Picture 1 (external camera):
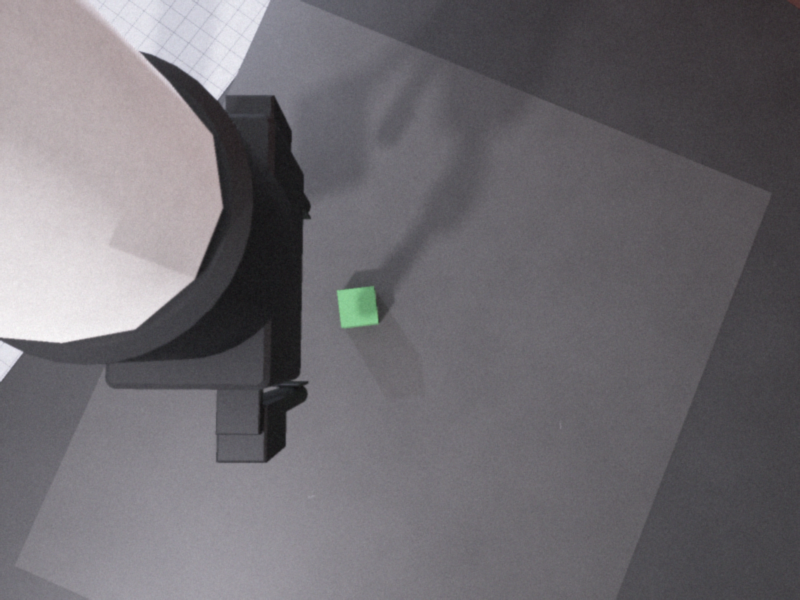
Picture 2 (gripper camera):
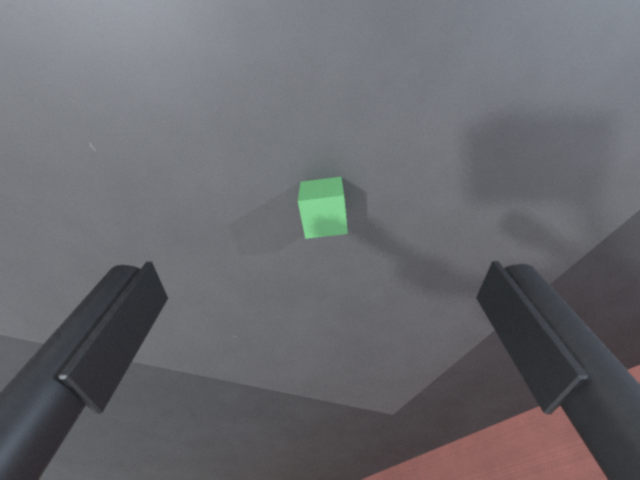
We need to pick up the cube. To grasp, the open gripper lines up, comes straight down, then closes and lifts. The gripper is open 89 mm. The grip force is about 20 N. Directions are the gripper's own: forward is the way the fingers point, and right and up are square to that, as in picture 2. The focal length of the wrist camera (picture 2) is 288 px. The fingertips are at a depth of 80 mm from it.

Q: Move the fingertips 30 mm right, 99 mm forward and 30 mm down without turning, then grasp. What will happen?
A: It's held firmly, and lifts cleanly.

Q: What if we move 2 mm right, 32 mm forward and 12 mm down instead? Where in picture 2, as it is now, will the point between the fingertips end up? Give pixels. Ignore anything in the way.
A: [326, 245]

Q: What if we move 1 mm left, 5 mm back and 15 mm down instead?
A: [318, 329]

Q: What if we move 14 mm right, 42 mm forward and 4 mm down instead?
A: [356, 215]

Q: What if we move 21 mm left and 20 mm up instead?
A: [233, 219]

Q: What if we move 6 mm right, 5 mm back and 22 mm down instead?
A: [341, 344]

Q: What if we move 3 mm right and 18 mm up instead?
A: [334, 225]

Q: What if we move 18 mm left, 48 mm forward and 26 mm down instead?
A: [283, 249]

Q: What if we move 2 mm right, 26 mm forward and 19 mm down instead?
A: [327, 268]
